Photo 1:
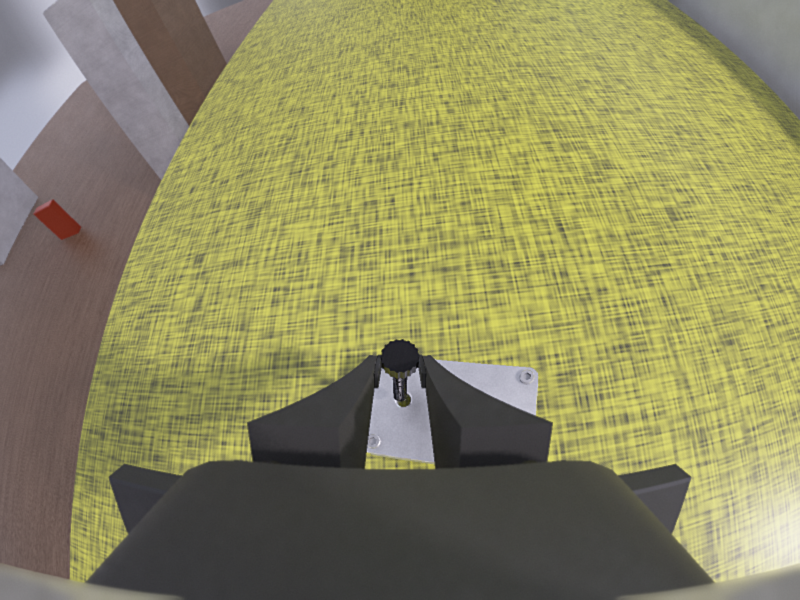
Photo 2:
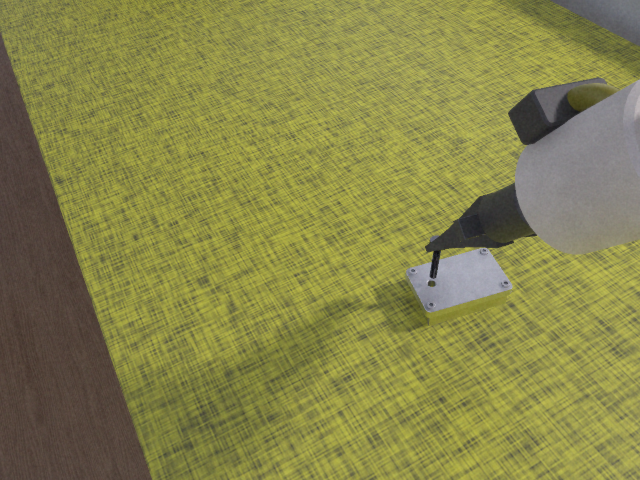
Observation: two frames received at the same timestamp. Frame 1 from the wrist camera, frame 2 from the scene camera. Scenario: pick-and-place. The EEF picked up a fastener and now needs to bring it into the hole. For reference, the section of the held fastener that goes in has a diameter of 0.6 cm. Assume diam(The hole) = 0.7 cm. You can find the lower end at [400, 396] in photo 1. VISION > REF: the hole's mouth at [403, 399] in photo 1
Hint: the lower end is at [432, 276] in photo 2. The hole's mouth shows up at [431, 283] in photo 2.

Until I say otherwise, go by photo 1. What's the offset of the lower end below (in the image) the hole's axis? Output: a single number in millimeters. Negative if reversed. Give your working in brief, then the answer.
Lower end at [400, 396], hole at [403, 399]
Gap along the axis ≈ 9.0 mm
Pushed straight in, it lands at [403, 401]
Its miss has a component of 1.6 px toward the bottom of the picture
Scale that way ≈ 2.06 px/mm
Offset = 1.6 / 2.06 = 0.8 mm
=> 0.8
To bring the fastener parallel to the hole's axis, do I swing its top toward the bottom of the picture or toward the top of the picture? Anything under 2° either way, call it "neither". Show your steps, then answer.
Lower end at [400, 396]
30 mm back along its center line: [400, 363]
If it were straight, that would be at [385, 374]
The difference has a component of 11.0 px toward the top of the picture
At about 2.5 px/mm, that's 11.0 / 2.5 = 4.4 mm
Its top leans asin(4.4 / 30) = 8° that way, so its lower end points toward the bottom of the picture
=> down
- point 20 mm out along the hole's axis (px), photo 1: [395, 387]
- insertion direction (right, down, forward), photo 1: [0.18, 0.48, 0.86]
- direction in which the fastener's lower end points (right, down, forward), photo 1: [0.00, 0.62, 0.79]
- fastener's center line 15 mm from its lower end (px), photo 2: [435, 262]
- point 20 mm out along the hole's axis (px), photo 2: [433, 267]
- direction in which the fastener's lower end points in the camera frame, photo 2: [-0.03, 0.82, 0.57]
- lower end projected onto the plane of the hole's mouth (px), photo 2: [432, 283]
